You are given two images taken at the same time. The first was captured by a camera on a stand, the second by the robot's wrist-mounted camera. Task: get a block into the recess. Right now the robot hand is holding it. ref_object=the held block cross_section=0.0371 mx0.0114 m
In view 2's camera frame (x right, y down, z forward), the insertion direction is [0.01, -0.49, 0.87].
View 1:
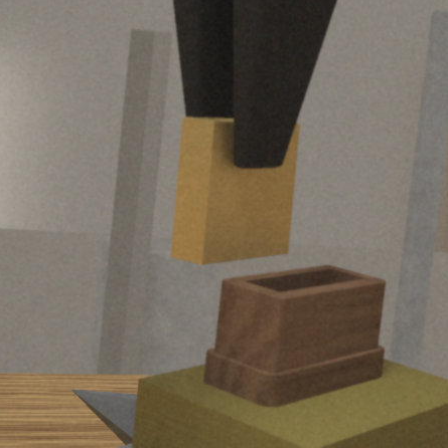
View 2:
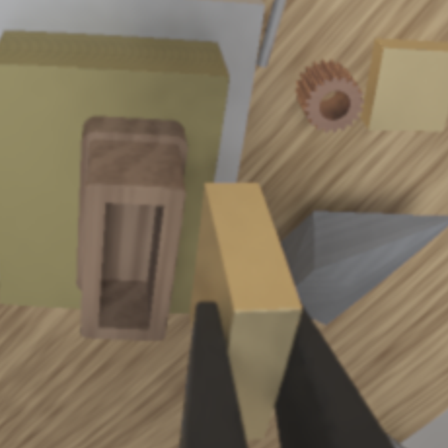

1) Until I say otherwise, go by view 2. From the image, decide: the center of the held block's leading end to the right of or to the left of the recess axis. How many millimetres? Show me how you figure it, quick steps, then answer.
Leading end at (222, 252), recess at (128, 271)
Gap along the axis ≈ 3.3 mm
Pushed straight in, it lands at (220, 243)
Its miss has a component of 93.9 px to the right
Scale that way ≈ 4.35 px/mm
Offset = 93.9 / 4.35 = 21.6 mm
Answer: 21.6 mm right
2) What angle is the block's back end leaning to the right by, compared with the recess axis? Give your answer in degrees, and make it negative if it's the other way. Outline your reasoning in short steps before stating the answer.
Leading end at (222, 252)
30 mm back along its center line: (244, 350)
If it were straight, that would be at (240, 350)
The difference has a component of 4.4 px to the right
At about 5.25 px/mm, that's 4.4 / 5.25 = 0.8 mm
Its back end leans asin(0.8 / 30) = 2° that way, so its leading end points to the left
Answer: 2
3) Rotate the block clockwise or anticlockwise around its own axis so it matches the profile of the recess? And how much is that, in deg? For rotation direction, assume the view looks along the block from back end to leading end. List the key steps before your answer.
Across its leading end, its midline runs from (196, 252) to (246, 251)
Matched to the recess, that would run from (196, 251) to (246, 252)
So it's rolled about 2° anticlockwise
Answer: 2° clockwise
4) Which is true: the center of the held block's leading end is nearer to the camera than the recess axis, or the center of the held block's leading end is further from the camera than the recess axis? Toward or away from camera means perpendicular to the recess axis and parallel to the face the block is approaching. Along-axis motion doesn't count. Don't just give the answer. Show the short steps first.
View 2: leading end at (222, 252), recess at (128, 271)
View 1: leading end at (231, 255), recess at (307, 279)
Let g be the gap along the axis, d the offset away from view 2's camera, and s the offset to the right in view 2
s ≈ 21.6 mm
In view 2 it looks -3.9 mm out along the axis: 0.65 g + 0.75 d - 0.08 s = -3.9
In view 1 it looks 4.2 mm out along the axis: 0.98 g + 0.19 d + 0.09 s = 4.2
Solving: g = 3.4 mm, d = -5.9 mm
Answer: nearer
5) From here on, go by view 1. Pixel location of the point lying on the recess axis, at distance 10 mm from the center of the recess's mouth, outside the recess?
(311, 244)
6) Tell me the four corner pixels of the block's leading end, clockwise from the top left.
(170, 257), (257, 247), (288, 253), (202, 265)
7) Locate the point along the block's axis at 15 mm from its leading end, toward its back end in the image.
(236, 202)
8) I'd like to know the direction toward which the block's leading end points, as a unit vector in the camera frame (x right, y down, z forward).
[-0.09, 0.99, 0.07]
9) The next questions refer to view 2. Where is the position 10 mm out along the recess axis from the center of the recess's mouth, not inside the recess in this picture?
(129, 300)
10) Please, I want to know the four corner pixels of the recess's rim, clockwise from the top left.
(105, 202), (164, 205), (149, 330), (97, 327)
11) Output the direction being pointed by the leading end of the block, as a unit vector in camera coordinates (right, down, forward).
[-0.02, -0.49, 0.87]
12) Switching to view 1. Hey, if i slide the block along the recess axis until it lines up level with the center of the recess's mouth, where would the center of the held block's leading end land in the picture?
(230, 266)
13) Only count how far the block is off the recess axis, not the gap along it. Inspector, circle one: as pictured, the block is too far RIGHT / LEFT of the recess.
Left
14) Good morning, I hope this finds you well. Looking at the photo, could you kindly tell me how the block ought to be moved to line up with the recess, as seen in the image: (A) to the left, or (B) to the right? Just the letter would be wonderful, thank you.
B
